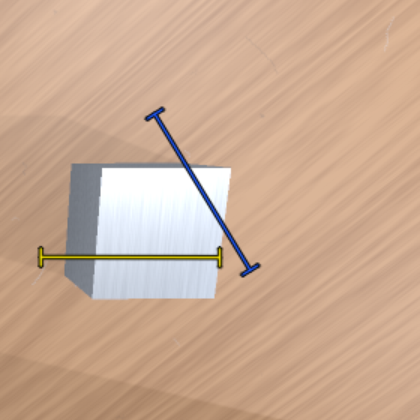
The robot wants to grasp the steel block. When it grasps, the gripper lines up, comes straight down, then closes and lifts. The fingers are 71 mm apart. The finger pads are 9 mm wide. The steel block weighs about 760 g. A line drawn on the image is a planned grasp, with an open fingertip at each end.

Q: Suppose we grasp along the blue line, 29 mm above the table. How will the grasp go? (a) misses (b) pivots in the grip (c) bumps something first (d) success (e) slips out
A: e
